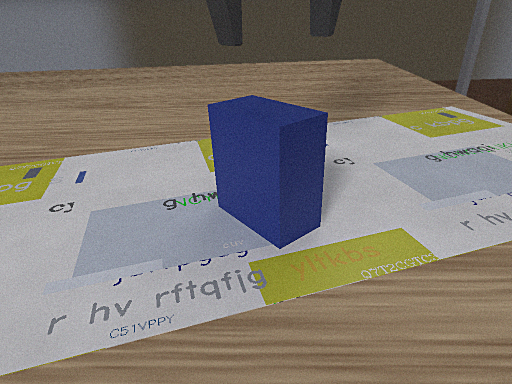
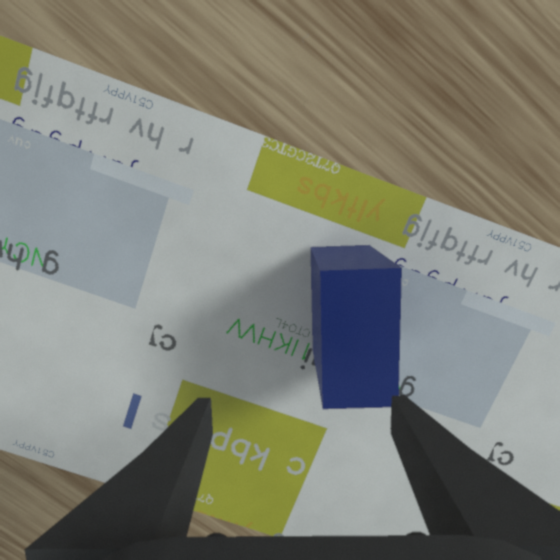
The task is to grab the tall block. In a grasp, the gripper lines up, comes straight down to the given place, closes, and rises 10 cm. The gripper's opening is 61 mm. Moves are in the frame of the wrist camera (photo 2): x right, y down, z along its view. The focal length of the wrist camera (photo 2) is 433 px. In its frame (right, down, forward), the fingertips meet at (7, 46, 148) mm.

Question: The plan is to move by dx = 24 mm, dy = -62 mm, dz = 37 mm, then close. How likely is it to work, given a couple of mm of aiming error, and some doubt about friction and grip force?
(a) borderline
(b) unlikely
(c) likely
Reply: a

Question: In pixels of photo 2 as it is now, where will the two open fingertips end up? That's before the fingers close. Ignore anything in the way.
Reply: (282, 243) and (425, 241)

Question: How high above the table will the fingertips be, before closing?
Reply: 45 mm

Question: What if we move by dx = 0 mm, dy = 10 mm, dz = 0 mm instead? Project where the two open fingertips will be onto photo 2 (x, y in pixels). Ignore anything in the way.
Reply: (212, 444) and (390, 442)

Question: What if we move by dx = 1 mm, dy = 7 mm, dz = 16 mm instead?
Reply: (222, 421) and (383, 419)
